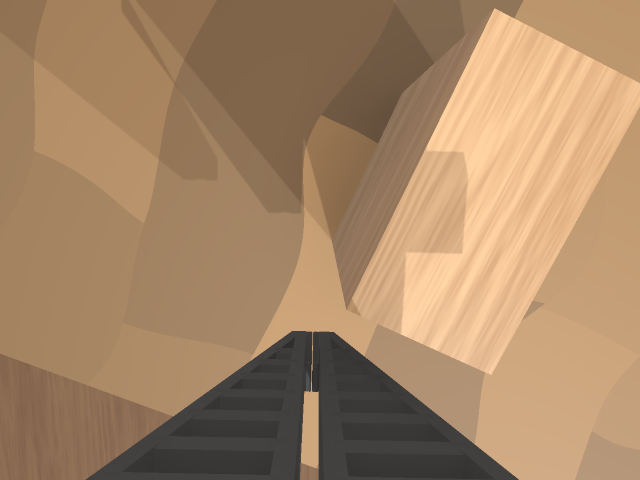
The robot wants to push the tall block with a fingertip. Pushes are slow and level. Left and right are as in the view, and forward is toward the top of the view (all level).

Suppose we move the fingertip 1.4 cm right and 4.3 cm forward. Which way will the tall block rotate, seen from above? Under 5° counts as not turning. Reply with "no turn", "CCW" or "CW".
CW
